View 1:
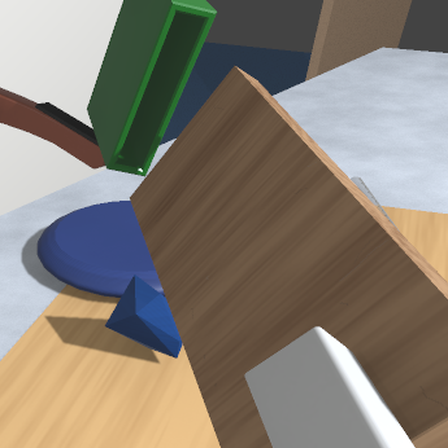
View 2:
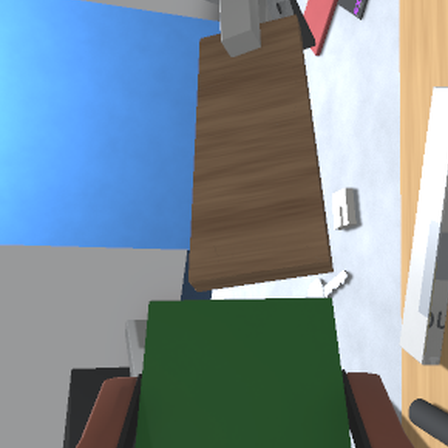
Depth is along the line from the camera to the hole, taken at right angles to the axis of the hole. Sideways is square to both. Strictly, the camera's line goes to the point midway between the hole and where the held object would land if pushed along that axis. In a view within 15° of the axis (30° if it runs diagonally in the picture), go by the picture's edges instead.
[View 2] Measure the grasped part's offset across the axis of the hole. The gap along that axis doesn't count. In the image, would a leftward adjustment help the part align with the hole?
Yes

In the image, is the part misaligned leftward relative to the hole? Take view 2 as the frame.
No

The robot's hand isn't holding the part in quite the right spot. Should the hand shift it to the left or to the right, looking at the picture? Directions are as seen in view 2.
It should shift it to the left.

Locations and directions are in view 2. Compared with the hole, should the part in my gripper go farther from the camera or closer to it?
It should go closer to the camera.
